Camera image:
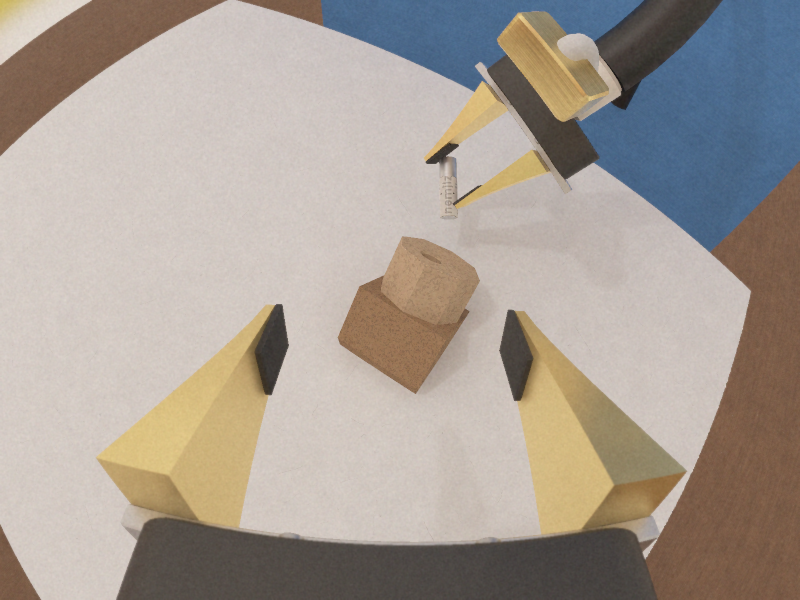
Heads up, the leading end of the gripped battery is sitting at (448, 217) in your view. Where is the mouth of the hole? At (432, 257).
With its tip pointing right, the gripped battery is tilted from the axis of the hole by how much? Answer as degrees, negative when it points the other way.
26

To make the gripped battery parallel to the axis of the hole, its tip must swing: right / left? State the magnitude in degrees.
left, 26°

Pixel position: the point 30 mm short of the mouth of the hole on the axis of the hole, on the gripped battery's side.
(451, 219)

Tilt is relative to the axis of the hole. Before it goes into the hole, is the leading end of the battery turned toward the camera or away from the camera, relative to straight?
toward

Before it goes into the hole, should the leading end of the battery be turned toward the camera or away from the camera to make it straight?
away

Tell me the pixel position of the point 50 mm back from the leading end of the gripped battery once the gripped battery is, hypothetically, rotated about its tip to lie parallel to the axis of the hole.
(476, 161)

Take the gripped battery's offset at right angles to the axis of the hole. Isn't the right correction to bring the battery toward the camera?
Yes

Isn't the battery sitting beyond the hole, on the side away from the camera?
Yes

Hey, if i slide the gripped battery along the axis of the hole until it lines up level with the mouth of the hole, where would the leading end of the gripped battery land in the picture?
(437, 241)

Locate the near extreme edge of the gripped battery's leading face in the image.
(448, 215)

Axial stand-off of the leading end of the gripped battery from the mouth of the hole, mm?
22 mm

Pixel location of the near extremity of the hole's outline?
(431, 259)

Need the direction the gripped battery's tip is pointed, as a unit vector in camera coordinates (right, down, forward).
[-0.01, 1.00, -0.03]
